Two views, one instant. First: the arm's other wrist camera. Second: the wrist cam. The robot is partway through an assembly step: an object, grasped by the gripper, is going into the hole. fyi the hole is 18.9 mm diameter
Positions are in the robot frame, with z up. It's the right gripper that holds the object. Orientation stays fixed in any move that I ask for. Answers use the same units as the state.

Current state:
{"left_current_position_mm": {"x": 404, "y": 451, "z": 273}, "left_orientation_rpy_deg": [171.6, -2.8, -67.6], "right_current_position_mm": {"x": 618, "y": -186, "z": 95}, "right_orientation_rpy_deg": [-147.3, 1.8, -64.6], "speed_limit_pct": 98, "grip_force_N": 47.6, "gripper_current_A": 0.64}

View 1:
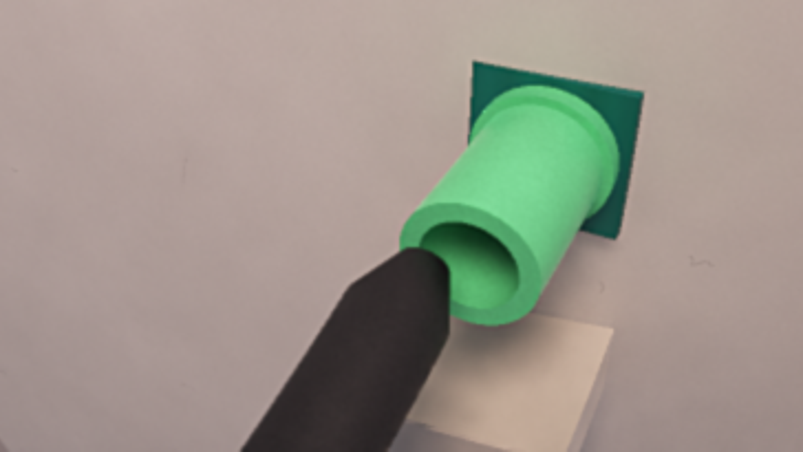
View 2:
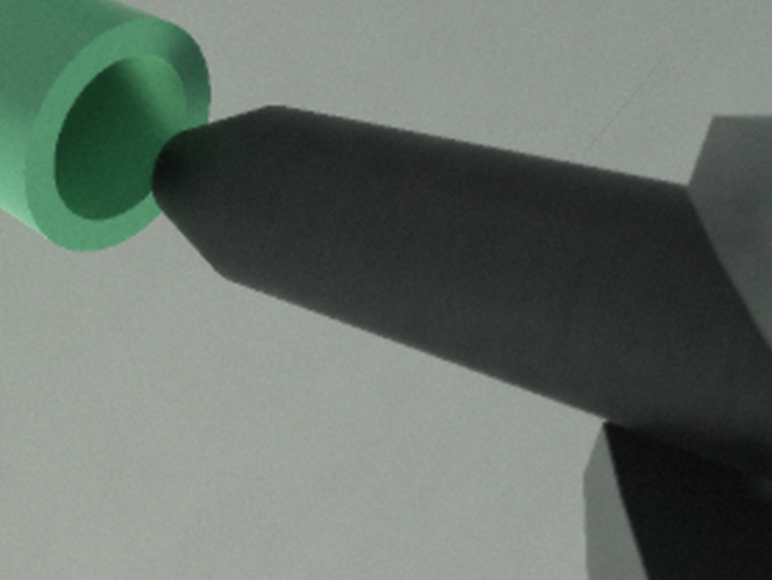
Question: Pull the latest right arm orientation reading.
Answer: [-147.3, 1.8, -64.6]
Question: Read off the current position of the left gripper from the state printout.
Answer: {"x": 404, "y": 451, "z": 273}
